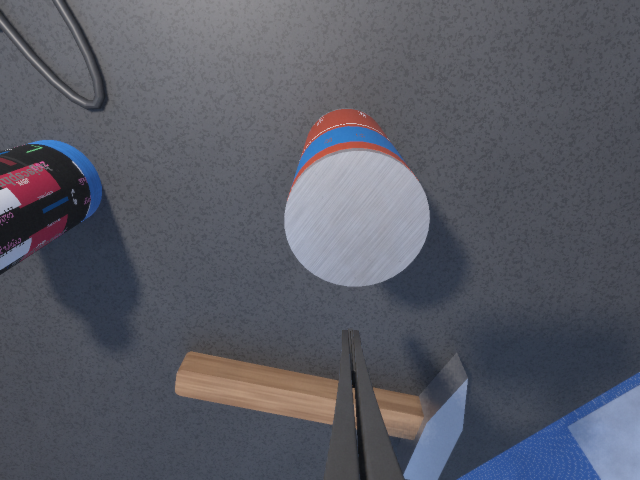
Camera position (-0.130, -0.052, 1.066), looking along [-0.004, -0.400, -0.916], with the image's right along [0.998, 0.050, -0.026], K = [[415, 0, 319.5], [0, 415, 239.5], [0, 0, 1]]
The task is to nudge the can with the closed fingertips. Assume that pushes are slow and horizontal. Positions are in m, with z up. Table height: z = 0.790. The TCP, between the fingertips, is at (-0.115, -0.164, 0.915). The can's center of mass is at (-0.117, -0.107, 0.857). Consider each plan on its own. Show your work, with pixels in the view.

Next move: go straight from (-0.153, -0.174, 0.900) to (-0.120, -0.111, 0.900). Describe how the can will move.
Center of mass: (349, 176)
Path: (268, 330) to (346, 211)
The push is 0.110 m up, and the edge of the base is 0.026 m past the center of mass.
Tipping takes table friction over about 0.2, and most tables have more.
Answer: It starts to tip over.

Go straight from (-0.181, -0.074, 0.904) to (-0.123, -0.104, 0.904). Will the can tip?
Center of mass: (349, 176)
Path: (194, 112) to (340, 197)
The push is 0.114 m up, and the edge of the base is 0.026 m past the center of mass.
Tipping takes table friction over about 0.2, and most tables have more.
Answer: Yes.
